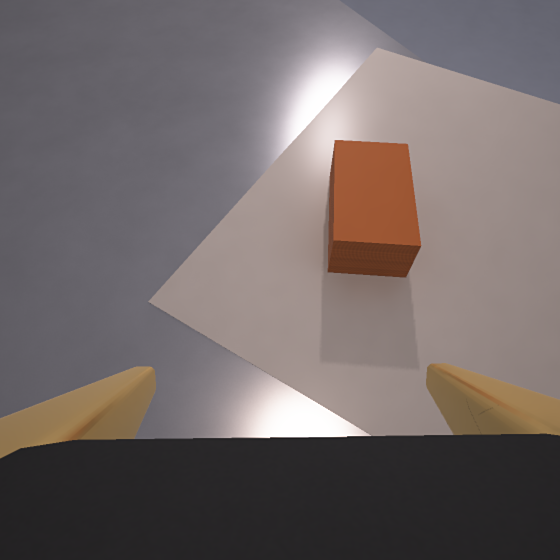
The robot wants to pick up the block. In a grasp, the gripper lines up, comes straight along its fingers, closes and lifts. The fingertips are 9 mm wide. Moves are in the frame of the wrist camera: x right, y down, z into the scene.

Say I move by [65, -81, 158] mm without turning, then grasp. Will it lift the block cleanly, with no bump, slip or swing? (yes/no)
yes

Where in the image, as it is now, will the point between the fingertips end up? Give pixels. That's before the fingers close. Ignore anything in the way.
[377, 209]

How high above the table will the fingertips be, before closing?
36 mm

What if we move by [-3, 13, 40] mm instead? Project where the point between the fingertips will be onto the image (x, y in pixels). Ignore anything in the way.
[281, 385]

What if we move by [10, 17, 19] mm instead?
[317, 410]

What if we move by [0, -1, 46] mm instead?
[288, 350]

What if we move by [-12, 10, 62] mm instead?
[262, 366]

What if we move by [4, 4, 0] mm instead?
[302, 390]

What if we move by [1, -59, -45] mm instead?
[301, 149]

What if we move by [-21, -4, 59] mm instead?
[243, 338]

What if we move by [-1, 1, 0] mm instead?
[288, 379]
